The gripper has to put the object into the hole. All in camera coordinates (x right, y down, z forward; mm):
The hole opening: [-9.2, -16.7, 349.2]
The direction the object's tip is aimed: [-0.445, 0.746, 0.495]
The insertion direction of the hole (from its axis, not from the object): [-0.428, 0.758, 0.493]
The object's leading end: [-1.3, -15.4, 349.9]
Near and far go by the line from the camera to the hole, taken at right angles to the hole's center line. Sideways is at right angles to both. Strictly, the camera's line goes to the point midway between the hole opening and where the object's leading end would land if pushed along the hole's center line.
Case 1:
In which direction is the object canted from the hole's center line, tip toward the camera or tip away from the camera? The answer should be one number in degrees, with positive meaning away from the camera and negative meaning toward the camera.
0

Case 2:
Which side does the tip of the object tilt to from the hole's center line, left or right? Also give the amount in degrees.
Left, 1°

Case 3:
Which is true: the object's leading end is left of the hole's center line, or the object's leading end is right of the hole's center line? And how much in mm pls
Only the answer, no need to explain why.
Right, 8 mm
